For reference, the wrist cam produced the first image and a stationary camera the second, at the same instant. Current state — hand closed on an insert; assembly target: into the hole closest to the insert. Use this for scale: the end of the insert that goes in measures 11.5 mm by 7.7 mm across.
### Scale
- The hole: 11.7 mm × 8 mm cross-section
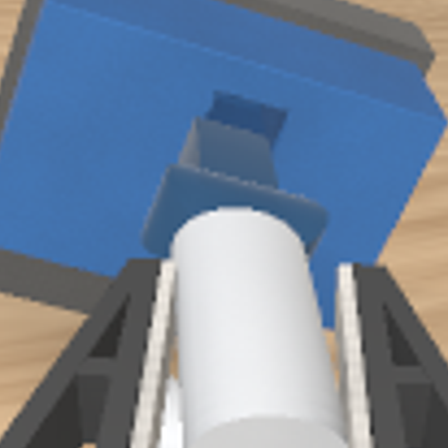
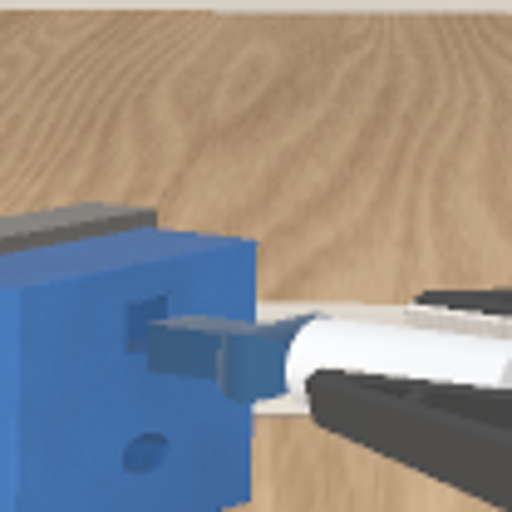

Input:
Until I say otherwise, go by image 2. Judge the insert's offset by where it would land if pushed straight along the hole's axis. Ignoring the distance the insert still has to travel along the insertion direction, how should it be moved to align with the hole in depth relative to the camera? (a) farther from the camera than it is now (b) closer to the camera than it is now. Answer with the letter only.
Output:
a
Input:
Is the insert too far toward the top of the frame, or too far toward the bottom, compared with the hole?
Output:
Too far toward the bottom
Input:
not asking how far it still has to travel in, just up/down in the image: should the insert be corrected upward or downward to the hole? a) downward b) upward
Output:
b
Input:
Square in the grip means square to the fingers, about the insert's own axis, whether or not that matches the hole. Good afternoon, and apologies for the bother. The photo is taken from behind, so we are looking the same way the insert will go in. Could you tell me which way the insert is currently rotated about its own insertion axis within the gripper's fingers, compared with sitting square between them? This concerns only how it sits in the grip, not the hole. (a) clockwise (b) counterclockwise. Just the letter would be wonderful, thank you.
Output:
a
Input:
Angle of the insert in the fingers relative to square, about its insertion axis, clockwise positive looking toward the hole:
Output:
+20°
